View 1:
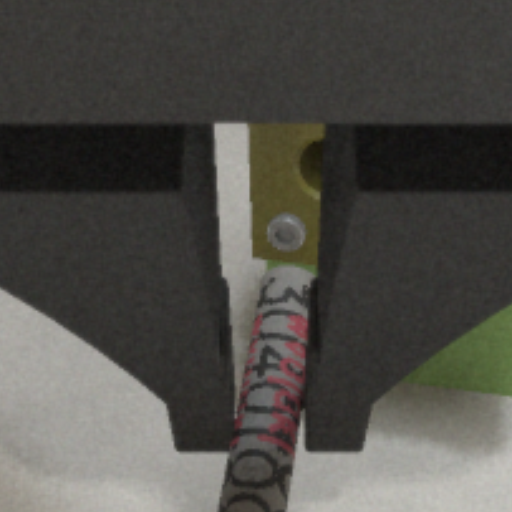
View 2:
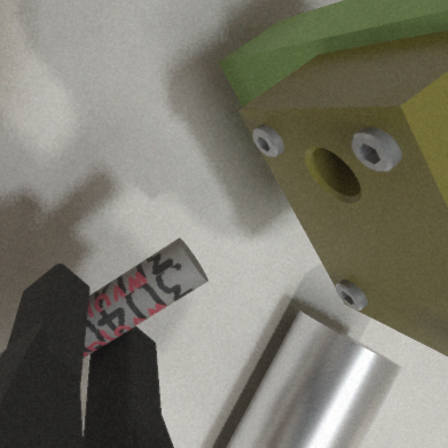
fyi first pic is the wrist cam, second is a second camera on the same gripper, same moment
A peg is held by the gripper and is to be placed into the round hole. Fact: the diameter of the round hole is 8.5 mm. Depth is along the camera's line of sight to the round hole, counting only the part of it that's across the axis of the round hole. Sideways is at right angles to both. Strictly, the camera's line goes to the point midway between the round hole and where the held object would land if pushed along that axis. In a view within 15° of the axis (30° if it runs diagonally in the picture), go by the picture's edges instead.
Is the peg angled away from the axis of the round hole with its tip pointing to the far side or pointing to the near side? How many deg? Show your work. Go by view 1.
If it were straight, the peg would be seen about 36° from end-on
It's seen about 52° from end-on
Its rear end leans 52 - 36 = 16° to the far side, so its tip points to the near side
Answer: 16 deg to the near side
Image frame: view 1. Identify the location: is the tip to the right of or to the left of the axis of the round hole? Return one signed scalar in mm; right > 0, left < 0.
1.5
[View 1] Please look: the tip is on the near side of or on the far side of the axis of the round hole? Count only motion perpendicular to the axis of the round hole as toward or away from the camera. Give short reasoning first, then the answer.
View 1: tip at (291, 285), round hole at (327, 169)
View 2: tip at (193, 259), round hole at (331, 175)
Let g be the gap along the axis, d the offset away from view 1's camera, and s the offset to the right in view 1
s ≈ 1.5 mm
In view 1 it looks 14.8 mm out along the axis: 0.49 g + 0.87 d - 0.01 s = 14.8
In view 2 it looks 22.0 mm out along the axis: 0.88 g + 0.31 d + 0.36 s = 22.0
Solving: g = 22.9 mm, d = 4.1 mm
Answer: Far side
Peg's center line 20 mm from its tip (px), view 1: (267, 419)
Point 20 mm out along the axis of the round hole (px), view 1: (295, 243)
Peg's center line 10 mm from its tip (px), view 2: (138, 294)
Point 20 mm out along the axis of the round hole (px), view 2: (223, 255)
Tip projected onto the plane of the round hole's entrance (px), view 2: (312, 172)
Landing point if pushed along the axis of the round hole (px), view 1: (327, 197)
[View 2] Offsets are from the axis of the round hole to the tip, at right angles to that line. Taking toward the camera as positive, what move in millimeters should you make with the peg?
3.8 mm
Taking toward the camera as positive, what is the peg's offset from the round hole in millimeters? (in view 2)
-3.8 mm
